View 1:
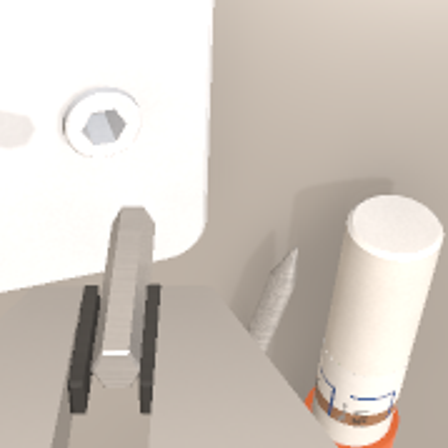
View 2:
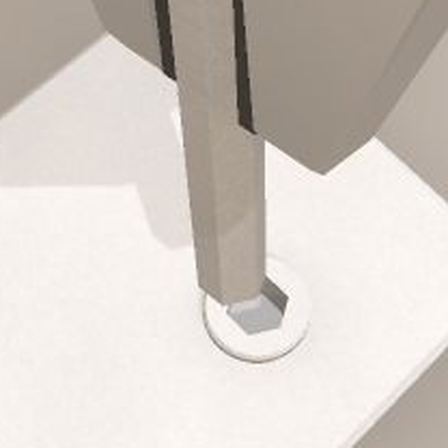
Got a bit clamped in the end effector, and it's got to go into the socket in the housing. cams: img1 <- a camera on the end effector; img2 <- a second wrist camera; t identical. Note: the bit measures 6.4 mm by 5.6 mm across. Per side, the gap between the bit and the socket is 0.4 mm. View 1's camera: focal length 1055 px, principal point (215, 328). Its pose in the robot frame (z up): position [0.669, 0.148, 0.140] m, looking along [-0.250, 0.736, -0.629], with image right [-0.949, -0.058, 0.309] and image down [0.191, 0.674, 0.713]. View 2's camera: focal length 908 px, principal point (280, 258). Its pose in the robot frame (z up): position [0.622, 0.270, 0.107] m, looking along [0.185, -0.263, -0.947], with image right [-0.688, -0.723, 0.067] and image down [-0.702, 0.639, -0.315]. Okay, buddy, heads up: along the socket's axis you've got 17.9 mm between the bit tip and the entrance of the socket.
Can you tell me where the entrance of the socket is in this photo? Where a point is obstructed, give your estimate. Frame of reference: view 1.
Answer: (104, 127)
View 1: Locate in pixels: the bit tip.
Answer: (133, 222)
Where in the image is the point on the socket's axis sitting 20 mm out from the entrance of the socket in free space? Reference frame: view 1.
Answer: (138, 210)
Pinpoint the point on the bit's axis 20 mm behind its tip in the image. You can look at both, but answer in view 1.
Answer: (125, 297)
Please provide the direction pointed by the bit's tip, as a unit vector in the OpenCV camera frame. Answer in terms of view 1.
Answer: [-0.01, -0.58, 0.82]
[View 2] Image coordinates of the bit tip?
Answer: (232, 281)
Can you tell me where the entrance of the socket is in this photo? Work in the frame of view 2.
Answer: (257, 304)
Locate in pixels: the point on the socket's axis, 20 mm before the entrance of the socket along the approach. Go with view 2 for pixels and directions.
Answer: (266, 245)
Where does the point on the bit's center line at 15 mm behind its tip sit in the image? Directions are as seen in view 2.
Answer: (225, 162)
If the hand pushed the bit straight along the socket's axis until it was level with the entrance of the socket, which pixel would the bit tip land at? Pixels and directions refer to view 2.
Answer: (229, 328)
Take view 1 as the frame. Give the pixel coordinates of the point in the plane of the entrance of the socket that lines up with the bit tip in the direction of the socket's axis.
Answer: (104, 148)
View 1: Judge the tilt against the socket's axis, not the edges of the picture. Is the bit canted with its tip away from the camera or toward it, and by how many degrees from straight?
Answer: Tip away from the camera, 17°
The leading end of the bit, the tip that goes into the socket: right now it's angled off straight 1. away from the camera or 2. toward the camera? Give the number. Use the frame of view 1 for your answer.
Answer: 1
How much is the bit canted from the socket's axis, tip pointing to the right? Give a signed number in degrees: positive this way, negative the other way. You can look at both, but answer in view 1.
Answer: 14
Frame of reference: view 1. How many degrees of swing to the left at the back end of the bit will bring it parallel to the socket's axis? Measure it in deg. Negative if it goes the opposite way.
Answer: -14
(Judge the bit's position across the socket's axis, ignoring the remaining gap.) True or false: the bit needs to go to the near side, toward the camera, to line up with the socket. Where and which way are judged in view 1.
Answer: True
